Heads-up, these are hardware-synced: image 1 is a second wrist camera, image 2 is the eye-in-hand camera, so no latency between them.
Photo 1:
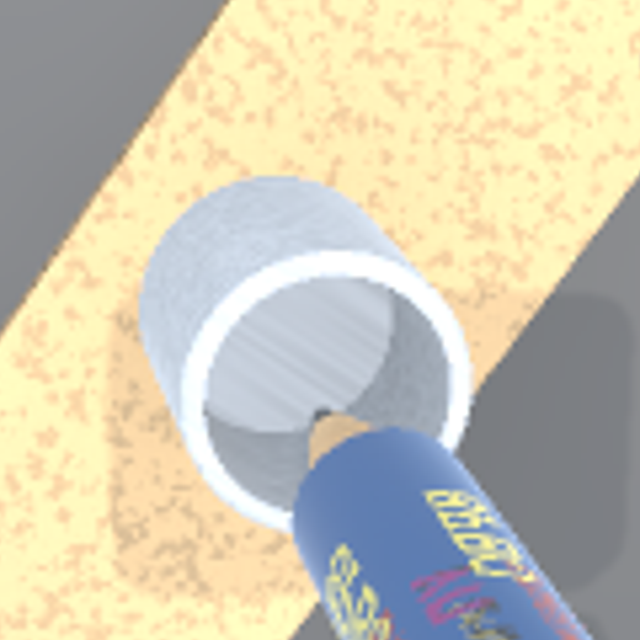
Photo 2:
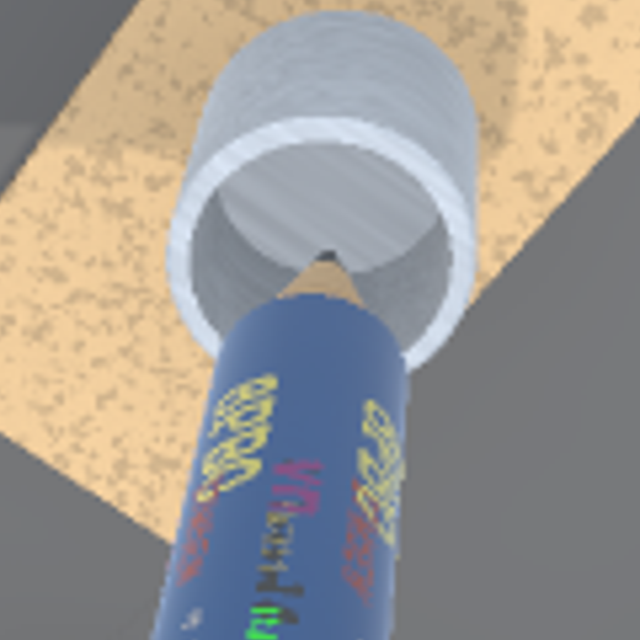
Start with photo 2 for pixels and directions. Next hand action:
It's lined up and straight, so push it straight in.
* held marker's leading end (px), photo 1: (321,414)
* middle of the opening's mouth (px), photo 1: (328,398)
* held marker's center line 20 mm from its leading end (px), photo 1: (372,497)
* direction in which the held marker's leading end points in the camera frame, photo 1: [-0.19, -0.43, 0.88]
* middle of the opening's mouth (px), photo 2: (318,264)
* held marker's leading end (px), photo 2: (328,257)
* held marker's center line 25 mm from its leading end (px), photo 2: (308,387)
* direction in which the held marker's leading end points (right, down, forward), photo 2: [0.22, -0.53, 0.82]
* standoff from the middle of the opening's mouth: 1.0 mm
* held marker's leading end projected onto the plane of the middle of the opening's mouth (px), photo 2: (329,252)
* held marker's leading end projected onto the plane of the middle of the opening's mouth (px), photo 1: (319,411)
